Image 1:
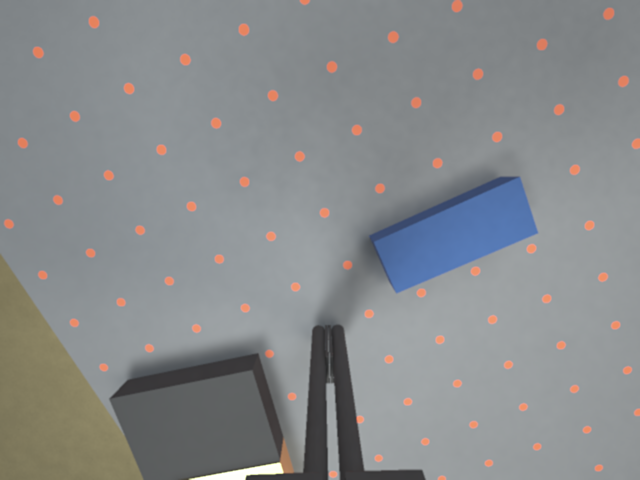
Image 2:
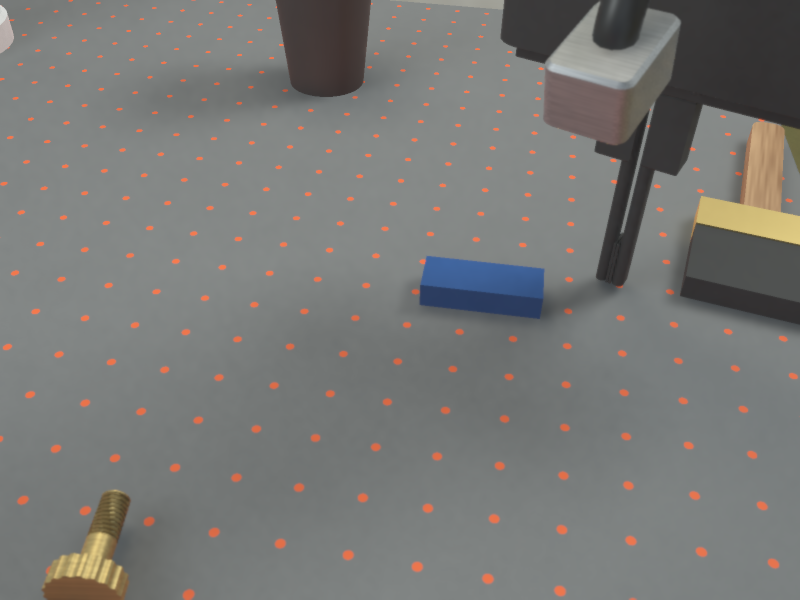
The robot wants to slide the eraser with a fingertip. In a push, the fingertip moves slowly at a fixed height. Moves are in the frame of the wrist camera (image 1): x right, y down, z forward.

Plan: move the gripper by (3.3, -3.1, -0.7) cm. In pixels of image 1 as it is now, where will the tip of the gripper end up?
(412, 263)

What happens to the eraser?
It slides along with almost no turn.

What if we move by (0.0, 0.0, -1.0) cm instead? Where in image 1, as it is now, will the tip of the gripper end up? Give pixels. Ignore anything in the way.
(329, 344)

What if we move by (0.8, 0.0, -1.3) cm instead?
(350, 347)

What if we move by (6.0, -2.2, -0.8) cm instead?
(481, 286)

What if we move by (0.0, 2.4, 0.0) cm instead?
(328, 394)

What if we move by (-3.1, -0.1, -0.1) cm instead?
(254, 333)
